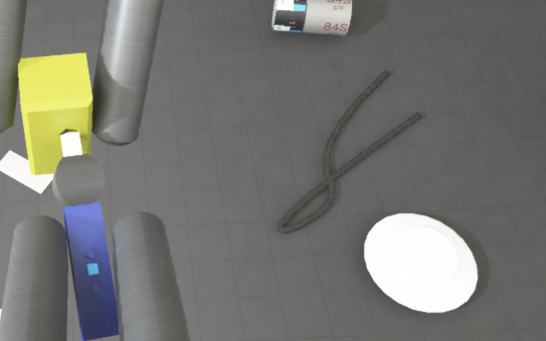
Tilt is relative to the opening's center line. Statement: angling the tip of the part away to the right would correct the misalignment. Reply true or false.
true
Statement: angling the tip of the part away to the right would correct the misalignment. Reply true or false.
true
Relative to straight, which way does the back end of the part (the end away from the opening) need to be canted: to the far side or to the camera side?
Camera side
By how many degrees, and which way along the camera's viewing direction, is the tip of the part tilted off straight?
18° toward the camera
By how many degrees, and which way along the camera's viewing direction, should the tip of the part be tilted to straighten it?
18° away from the camera
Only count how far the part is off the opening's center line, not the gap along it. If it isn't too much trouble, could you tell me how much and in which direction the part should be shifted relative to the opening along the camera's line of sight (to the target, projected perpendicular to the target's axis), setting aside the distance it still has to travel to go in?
1 mm away from the camera
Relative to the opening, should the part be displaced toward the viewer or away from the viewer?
Away from the viewer
